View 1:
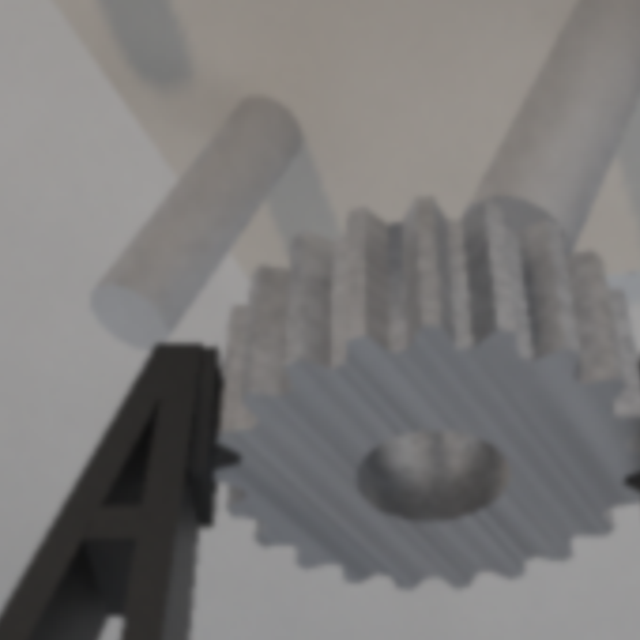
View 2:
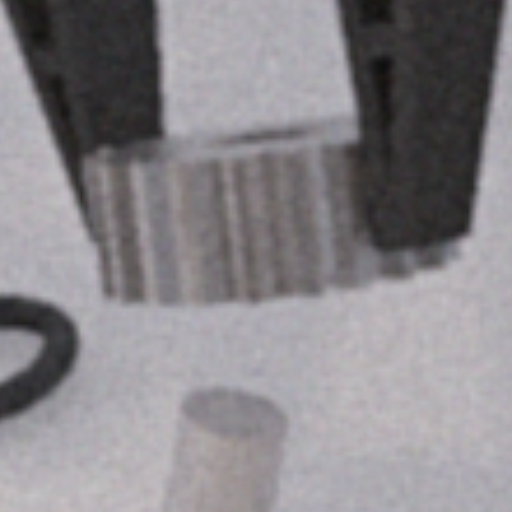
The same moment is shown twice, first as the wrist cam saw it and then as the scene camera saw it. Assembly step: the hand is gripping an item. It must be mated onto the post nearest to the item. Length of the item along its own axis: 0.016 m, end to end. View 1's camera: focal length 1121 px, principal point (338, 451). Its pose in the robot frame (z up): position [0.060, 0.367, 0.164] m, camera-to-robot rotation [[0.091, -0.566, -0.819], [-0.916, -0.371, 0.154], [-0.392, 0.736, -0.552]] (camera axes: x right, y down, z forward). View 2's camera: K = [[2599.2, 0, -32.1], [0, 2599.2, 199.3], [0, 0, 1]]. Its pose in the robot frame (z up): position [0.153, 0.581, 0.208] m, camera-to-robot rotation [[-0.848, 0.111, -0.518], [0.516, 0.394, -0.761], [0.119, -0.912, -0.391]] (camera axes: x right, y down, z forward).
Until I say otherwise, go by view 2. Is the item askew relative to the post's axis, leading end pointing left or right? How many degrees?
16.9° right

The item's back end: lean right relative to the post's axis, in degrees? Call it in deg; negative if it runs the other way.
-16.9

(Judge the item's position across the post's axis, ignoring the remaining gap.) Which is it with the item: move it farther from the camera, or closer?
Move it farther from the camera, 2 mm.

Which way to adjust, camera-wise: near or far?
Far.

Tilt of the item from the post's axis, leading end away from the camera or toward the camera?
toward

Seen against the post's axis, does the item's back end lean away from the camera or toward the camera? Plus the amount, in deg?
15.1° away
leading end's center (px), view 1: (426, 354)
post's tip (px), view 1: (513, 243)
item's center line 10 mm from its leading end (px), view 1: (430, 431)
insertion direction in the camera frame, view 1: [0.39, -0.74, 0.55]
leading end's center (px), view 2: (280, 274)
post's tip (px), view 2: (235, 413)
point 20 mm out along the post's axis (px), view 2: (263, 257)
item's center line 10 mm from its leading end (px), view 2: (269, 186)
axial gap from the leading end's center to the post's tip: 19 mm
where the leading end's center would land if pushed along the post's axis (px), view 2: (252, 425)
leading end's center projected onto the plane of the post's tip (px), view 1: (486, 235)

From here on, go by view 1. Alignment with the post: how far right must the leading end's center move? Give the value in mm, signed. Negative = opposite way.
+3

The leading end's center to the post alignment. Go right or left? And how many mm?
3 mm right
